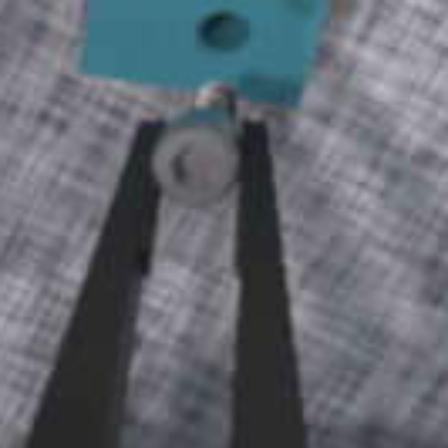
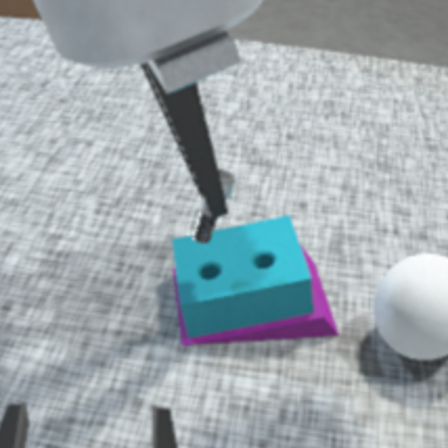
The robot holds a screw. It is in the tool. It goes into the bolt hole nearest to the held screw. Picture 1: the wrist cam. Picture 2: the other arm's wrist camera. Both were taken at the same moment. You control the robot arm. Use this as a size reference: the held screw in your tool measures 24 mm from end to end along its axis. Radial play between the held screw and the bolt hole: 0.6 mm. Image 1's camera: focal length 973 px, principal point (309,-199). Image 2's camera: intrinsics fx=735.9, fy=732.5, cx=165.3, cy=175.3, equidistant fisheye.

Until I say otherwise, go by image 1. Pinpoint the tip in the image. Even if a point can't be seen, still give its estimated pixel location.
(216,104)
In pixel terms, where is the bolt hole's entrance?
(225,36)
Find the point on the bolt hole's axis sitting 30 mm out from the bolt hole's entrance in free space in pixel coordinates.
(208,200)
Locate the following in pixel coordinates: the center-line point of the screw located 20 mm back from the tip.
(198,155)
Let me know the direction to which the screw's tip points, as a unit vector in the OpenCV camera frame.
[0.00, 0.03, 1.00]
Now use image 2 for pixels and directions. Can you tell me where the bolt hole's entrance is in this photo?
(209,270)
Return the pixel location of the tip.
(201,239)
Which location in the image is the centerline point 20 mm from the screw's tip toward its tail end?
(218,185)
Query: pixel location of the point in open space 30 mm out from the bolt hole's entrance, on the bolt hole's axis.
(194,199)
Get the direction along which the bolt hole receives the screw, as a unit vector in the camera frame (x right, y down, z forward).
[0.19, 0.80, 0.57]
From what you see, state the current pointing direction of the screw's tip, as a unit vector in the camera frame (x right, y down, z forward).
[-0.24, 0.86, 0.45]
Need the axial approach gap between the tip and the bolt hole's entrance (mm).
13.7 mm
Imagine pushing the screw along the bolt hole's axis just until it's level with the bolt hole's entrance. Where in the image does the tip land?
(208,270)
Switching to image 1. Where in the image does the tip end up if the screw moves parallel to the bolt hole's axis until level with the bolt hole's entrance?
(223,38)
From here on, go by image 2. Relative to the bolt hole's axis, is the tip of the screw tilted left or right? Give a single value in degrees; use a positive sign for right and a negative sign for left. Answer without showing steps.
-25.4
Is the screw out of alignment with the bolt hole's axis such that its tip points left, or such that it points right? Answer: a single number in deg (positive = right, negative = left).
-25.4
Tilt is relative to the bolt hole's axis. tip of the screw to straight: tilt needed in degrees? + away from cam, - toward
+5.5°
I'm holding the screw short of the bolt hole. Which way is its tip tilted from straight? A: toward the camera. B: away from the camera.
A
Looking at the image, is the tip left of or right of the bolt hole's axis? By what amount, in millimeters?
left, 0.5 mm
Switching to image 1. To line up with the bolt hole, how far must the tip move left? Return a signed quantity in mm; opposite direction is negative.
-0.3
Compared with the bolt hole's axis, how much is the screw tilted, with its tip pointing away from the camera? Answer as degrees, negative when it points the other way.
25.7
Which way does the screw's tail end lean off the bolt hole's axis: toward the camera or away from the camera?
toward
